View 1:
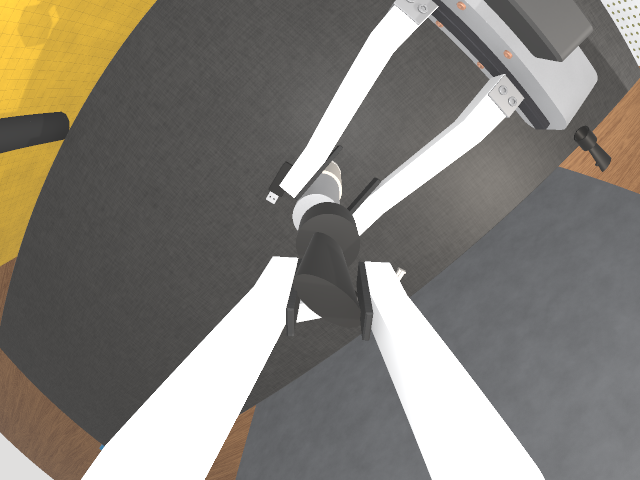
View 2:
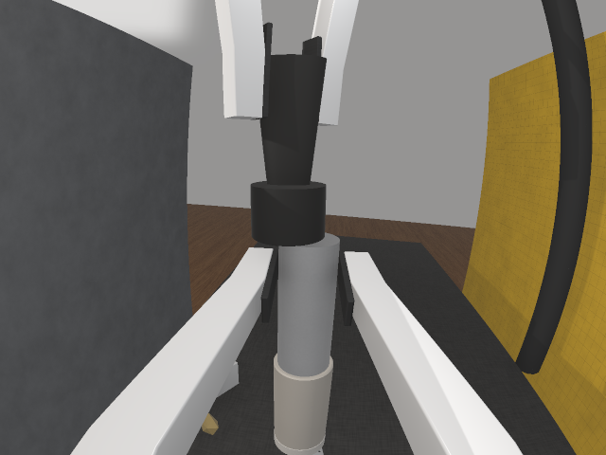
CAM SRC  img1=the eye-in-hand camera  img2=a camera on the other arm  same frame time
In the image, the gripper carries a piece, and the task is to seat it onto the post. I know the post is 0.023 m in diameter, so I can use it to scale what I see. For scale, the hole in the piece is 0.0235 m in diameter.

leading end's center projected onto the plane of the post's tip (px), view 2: [288, 236]
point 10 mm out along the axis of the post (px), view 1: [315, 223]
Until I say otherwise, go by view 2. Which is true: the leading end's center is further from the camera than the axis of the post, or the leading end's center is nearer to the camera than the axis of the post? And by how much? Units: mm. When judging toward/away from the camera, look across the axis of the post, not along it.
1.2 mm further
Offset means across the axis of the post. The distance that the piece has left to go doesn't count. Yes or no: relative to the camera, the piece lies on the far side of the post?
Yes
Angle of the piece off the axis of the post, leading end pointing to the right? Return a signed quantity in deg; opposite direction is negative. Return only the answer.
1
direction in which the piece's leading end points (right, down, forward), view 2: [-0.01, 0.97, 0.25]
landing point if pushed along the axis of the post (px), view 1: [327, 229]
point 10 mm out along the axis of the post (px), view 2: [310, 212]
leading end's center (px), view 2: [288, 235]
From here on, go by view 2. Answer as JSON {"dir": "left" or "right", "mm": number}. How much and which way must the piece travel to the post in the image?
{"dir": "right", "mm": 8.1}
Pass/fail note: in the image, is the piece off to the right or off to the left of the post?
Off to the left
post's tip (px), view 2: [309, 238]
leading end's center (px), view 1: [327, 229]
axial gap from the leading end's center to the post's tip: 0.5 mm
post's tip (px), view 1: [316, 217]
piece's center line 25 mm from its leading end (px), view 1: [328, 249]
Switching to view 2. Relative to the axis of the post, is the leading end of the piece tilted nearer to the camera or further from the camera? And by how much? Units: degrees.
1 degree further
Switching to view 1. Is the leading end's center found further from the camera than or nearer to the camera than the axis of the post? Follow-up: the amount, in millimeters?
5.4 mm further
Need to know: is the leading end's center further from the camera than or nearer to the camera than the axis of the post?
further
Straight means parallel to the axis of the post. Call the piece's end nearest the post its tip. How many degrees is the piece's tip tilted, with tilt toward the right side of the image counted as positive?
-2°
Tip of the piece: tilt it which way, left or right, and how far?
2° to the right
